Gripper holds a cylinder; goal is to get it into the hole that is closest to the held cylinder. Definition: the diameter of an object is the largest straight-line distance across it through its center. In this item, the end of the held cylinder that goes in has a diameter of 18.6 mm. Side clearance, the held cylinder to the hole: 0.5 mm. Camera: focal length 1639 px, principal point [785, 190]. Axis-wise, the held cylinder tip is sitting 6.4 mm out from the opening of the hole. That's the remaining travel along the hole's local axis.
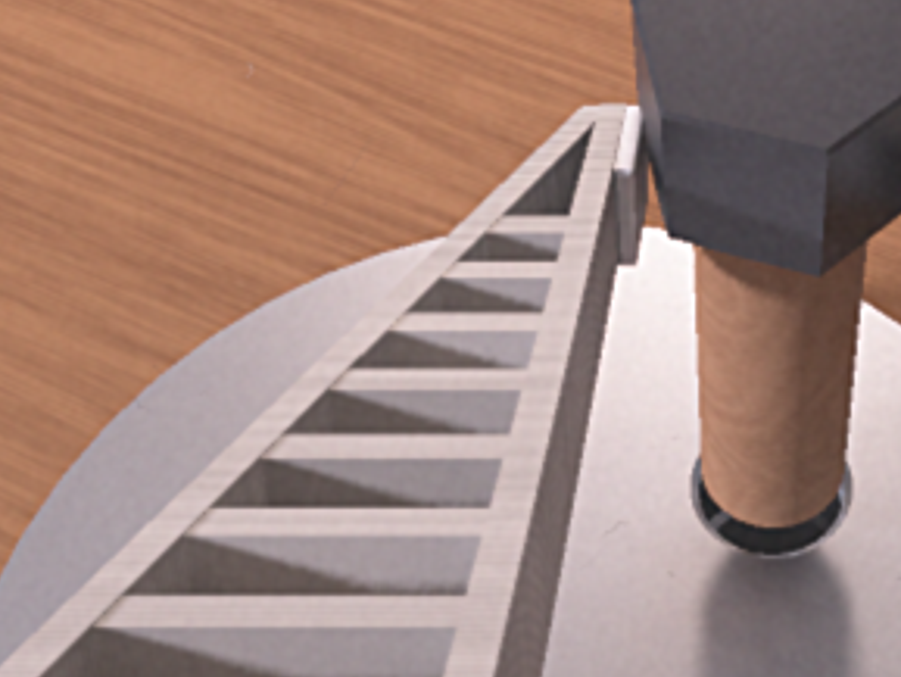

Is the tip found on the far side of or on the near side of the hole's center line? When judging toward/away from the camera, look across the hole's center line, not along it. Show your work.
Tip at [772, 469], hole at [771, 485]
Gap along the axis ≈ 6.4 mm
Pushed straight in, it lands at [772, 495]
Its miss has a component of 9.9 px to the near side
Scale that way ≈ 6.55 px/mm
Offset = 9.9 / 6.55 = 1.5 mm
Answer: Near side
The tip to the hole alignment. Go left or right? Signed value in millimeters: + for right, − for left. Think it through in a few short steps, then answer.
Tip at [772, 469], hole at [771, 485]
Gap along the axis ≈ 6.4 mm
Pushed straight in, it lands at [772, 495]
Its miss has a component of 0.9 px right
Scale that way ≈ 7.52 px/mm
Offset = 0.9 / 7.52 = 0.1 mm
Answer: -0.1
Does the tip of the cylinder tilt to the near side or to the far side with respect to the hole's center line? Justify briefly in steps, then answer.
If it were straight, the cylinder would be seen about 32° from end-on
It's seen about 29° from end-on
Its rear end leans 32 - 29 = 3° to the near side, so its tip points to the far side
Answer: Far side
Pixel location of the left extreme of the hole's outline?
[698, 482]
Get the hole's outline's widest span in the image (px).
146 px
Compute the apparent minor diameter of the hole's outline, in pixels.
126 px
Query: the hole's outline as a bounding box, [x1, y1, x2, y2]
[699, 423, 844, 550]
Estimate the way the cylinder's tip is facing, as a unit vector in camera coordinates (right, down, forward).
[-0.02, 0.63, 0.78]
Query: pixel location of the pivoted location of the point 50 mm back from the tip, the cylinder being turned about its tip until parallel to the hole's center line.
[780, 219]
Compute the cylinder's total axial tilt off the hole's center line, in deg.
2°
